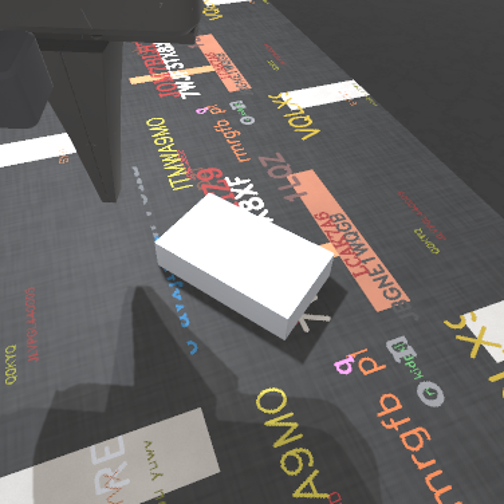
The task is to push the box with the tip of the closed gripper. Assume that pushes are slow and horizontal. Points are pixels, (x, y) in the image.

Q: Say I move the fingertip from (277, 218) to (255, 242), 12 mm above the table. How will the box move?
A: It slides along with almost no turn.
